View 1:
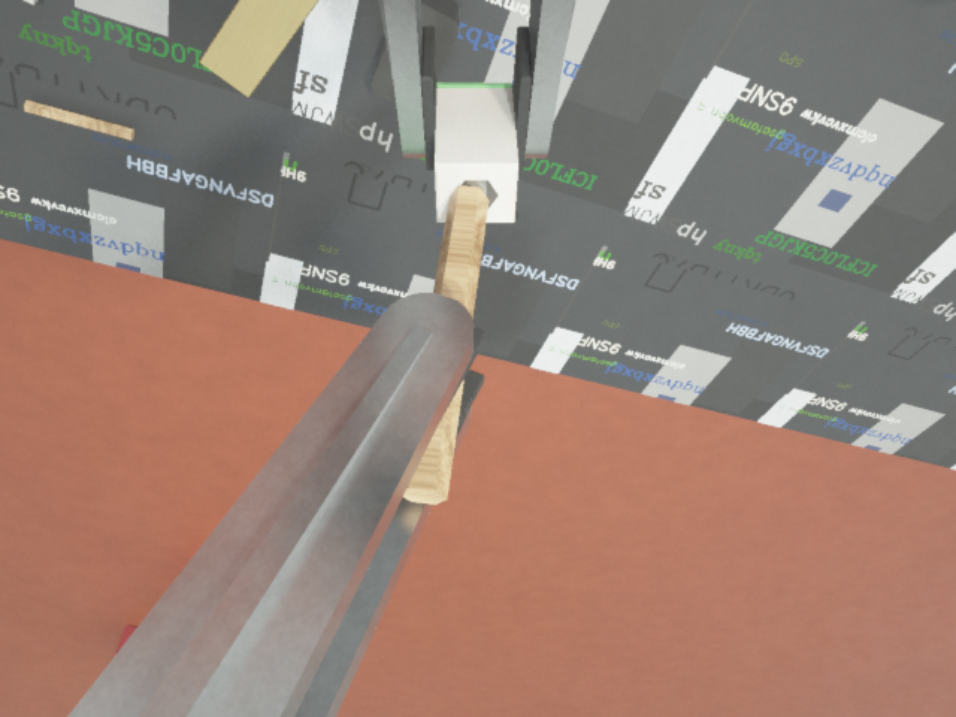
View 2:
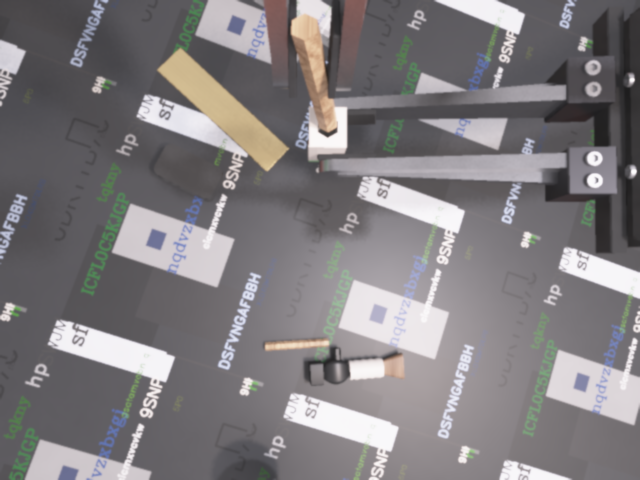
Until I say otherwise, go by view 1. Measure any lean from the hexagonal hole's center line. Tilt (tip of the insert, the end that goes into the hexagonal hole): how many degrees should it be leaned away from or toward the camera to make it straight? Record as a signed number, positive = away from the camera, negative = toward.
8°
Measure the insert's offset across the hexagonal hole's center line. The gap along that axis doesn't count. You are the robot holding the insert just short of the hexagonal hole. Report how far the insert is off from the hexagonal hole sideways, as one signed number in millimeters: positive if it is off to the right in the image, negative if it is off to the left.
-1.3 mm
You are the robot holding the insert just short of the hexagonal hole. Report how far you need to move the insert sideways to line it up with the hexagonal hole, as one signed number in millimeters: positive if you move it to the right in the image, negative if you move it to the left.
+1.3 mm
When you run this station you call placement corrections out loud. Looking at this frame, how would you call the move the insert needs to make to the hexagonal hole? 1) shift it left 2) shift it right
2
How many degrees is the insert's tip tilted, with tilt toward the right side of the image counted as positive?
8°
